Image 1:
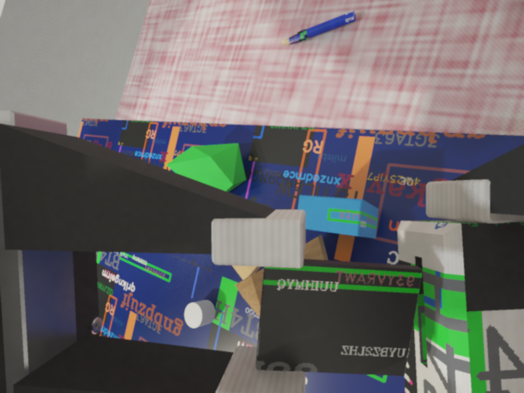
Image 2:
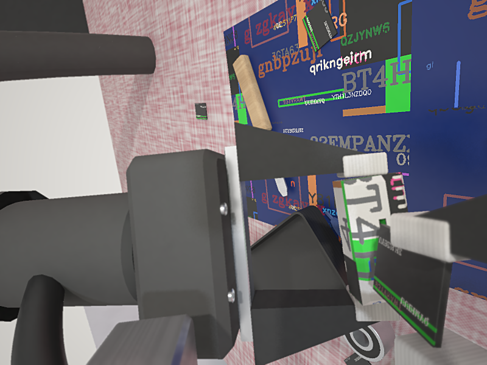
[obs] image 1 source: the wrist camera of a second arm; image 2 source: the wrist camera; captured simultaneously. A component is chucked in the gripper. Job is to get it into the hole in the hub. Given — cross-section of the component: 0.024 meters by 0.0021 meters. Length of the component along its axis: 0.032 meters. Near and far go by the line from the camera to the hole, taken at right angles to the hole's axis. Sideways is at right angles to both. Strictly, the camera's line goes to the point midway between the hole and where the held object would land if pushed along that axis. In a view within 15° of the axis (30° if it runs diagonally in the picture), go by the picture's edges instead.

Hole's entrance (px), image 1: (421, 310)
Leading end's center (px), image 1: (411, 321)
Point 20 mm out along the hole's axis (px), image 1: (336, 314)
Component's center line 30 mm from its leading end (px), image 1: (269, 314)
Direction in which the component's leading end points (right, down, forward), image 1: [1.00, 0.07, 0.05]
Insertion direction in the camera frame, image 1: [1.00, -0.02, 0.06]
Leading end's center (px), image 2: (378, 256)
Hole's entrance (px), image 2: (387, 250)
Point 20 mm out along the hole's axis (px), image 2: (420, 266)
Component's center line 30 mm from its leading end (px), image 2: (438, 298)
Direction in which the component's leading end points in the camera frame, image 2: [-0.02, -0.09, 1.00]
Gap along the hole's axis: 5.8 mm
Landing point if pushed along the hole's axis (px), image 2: (371, 252)
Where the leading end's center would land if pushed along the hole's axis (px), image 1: (437, 320)

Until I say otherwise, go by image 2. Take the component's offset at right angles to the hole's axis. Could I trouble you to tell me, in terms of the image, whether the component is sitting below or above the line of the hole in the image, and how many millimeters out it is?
Below, 3.3 mm

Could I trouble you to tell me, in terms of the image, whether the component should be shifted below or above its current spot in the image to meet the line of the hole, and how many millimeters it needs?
Above, 3.3 mm

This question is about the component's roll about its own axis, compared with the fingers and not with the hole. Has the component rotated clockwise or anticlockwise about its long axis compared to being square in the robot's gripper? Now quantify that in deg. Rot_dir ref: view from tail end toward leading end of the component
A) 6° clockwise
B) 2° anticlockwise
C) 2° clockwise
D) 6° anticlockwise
A

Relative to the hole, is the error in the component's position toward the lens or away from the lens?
Toward the lens

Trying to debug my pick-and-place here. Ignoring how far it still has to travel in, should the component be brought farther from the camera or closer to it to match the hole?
Farther

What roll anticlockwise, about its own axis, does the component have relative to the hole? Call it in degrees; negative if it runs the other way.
-13

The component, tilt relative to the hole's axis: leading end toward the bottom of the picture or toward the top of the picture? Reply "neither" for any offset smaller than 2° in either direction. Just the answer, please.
Up

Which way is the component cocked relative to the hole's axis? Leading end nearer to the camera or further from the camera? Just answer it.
Nearer

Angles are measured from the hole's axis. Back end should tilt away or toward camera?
toward
